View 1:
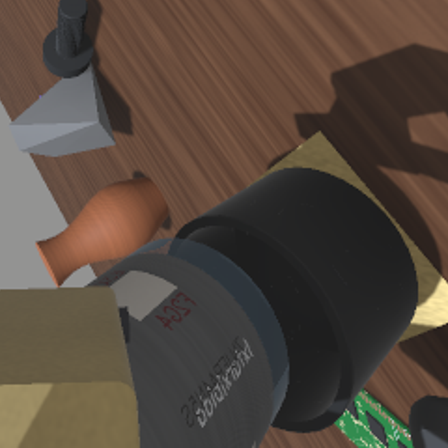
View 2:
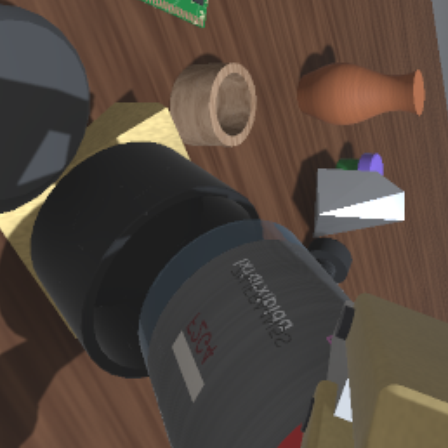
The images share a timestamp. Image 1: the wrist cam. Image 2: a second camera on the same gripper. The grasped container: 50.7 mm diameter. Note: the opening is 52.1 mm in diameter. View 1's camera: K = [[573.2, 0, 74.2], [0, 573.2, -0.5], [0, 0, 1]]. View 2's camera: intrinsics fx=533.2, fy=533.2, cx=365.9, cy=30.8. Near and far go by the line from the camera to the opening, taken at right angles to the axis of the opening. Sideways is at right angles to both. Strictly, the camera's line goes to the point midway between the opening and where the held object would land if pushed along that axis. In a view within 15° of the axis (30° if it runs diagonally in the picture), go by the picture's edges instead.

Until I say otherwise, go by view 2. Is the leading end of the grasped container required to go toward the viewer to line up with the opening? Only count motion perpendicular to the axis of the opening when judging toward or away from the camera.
Yes
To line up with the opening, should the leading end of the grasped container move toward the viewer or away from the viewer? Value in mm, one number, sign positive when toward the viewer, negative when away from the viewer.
6.4
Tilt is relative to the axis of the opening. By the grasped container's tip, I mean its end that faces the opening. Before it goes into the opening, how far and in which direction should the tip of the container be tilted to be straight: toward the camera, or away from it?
7° toward the camera
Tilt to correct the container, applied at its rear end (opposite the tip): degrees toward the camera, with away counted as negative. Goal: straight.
-7°
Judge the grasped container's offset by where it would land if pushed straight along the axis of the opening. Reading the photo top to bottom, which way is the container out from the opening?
Toward the top
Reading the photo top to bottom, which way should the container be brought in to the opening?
Toward the bottom
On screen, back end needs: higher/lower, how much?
Higher, 11°
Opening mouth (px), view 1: (246, 320)
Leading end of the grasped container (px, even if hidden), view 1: (196, 329)
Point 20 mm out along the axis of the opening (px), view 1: (202, 358)
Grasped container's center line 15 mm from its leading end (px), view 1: (171, 357)
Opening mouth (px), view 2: (184, 280)
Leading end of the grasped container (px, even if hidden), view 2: (228, 296)
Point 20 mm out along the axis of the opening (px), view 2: (220, 315)
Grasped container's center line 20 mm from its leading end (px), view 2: (253, 341)
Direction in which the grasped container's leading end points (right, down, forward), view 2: [-0.55, -0.20, 0.81]
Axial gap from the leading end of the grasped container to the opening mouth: 11.8 mm
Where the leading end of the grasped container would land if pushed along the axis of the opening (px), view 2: (207, 277)
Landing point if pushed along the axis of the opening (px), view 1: (221, 309)
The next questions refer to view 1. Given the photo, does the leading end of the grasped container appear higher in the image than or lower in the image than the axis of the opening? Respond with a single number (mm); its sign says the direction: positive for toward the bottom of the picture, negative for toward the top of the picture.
-5.8
